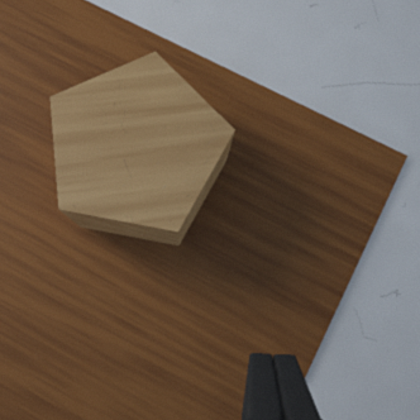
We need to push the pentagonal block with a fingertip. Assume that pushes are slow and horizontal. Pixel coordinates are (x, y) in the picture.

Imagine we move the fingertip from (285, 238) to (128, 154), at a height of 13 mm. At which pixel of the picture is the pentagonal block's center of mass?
(139, 157)

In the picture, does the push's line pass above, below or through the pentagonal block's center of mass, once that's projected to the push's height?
Through it

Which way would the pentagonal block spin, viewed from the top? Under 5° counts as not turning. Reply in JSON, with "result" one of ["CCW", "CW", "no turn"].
{"result": "no turn"}
